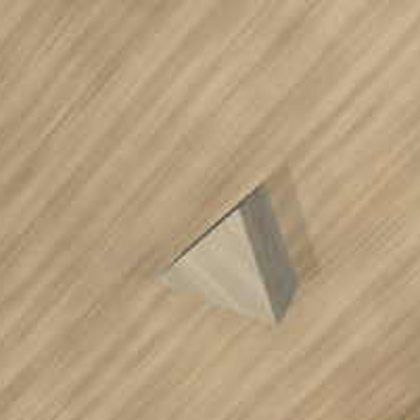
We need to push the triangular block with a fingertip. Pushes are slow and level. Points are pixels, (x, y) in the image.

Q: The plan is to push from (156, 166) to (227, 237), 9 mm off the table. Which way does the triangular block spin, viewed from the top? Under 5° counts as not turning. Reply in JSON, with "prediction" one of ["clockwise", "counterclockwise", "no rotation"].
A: {"prediction": "no rotation"}
